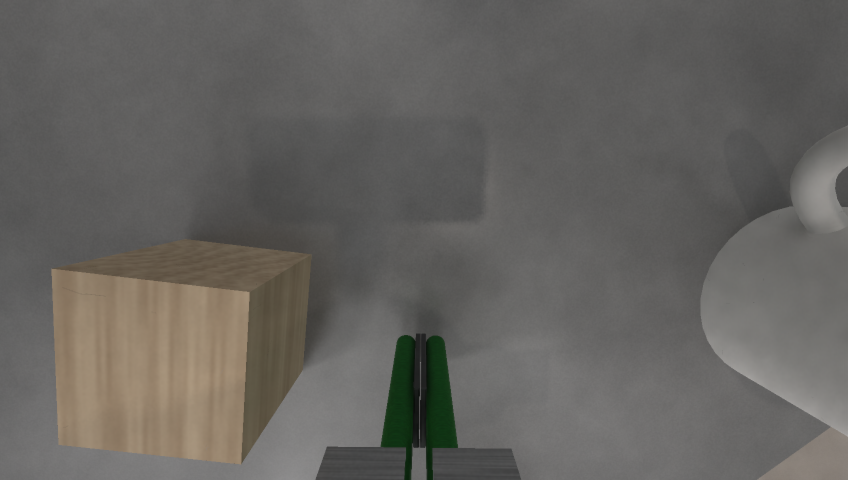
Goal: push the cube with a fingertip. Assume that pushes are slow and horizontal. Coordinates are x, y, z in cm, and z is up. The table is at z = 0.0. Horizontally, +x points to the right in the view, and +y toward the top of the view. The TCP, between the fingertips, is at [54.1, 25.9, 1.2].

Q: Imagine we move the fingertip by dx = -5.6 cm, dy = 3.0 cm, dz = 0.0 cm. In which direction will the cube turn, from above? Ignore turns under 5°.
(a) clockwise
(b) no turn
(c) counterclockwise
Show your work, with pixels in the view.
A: The push goes from [420, 356] to [273, 283].
In the view, it goes mostly left.
The center of mass is at [208, 332]. Projected to the push's height, it's at [230, 317].
The push's line passes above the center of mass.
Pushing left, above the center of mass, turns it counterclockwise.
Answer: c
